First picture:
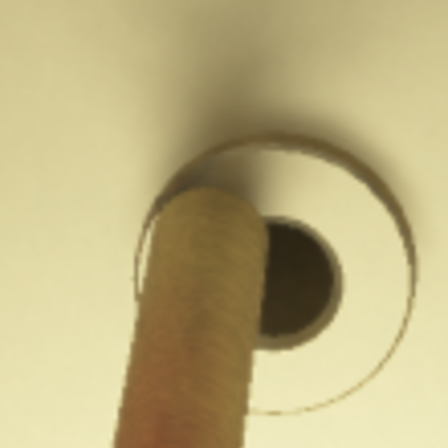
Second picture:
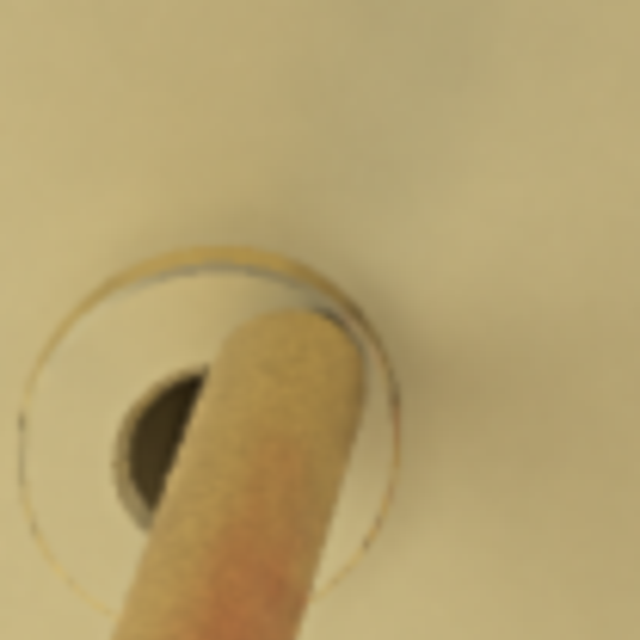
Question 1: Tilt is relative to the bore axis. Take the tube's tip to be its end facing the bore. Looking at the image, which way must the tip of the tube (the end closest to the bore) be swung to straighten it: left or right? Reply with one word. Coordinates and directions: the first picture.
right
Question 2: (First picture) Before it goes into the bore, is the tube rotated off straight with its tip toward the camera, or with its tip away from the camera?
It's rotated with its tip toward the camera.
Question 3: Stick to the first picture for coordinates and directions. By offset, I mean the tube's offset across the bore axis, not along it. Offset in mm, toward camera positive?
2.2 mm
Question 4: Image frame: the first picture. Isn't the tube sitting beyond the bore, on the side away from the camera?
No
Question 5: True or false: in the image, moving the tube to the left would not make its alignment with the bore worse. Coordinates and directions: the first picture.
False
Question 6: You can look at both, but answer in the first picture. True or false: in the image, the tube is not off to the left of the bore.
False
